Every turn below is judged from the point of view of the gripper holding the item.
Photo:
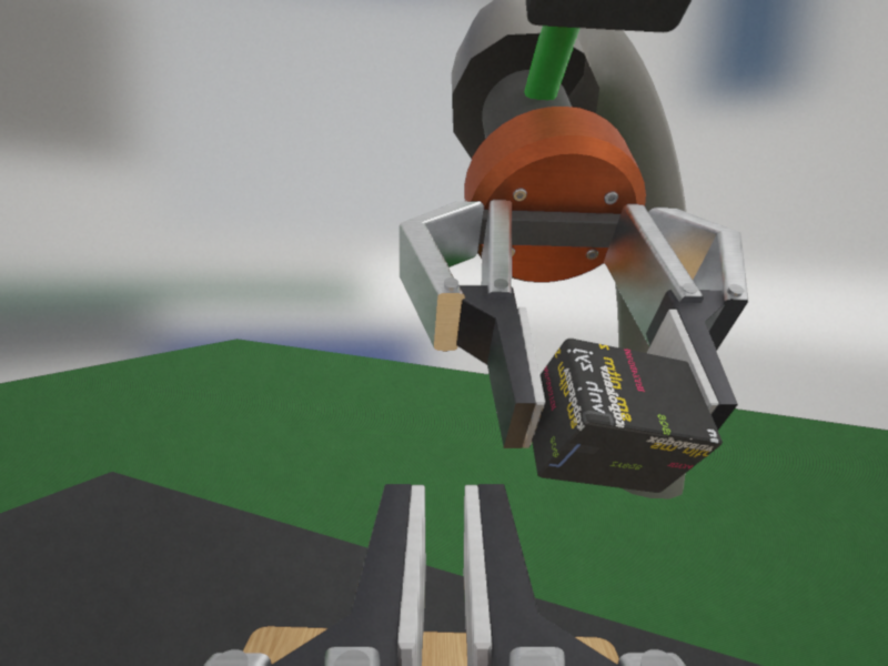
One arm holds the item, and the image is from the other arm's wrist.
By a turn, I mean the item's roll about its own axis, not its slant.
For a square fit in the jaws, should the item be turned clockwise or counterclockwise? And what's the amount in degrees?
Clockwise, 14.5°
